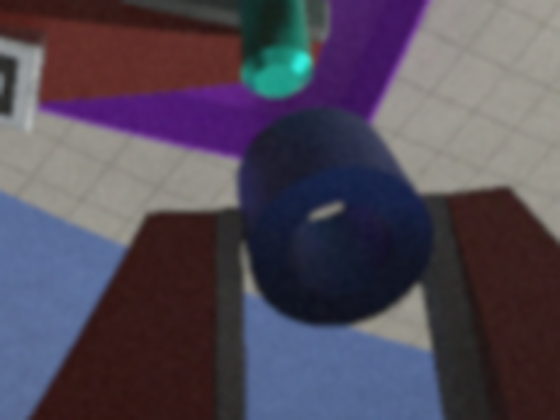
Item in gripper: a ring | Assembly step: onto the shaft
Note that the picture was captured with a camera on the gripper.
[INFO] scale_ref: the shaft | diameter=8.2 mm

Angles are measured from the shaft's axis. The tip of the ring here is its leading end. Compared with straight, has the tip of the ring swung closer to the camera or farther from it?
farther
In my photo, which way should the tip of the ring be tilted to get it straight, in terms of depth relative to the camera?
Toward the camera
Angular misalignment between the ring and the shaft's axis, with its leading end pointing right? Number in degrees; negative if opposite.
-5
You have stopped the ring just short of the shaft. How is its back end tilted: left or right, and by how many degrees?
Right, 5°
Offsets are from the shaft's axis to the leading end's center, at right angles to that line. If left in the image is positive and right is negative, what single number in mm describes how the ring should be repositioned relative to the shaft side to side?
+3 mm
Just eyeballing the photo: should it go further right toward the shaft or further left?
It should go further left.
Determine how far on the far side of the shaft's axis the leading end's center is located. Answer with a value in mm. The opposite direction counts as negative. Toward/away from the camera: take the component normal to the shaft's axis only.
-1
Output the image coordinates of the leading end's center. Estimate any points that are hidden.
(314, 178)
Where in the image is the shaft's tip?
(277, 81)
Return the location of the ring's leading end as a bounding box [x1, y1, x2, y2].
[235, 106, 391, 247]
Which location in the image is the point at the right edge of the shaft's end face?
(300, 78)
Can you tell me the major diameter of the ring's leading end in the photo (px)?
159 px
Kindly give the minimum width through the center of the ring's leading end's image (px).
137 px
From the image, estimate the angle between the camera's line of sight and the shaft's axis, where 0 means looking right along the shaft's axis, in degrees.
46 deg
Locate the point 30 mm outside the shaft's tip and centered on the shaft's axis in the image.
(294, 300)
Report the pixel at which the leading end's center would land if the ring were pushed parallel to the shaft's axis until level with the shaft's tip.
(302, 74)
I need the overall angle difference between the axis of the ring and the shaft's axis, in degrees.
30 deg
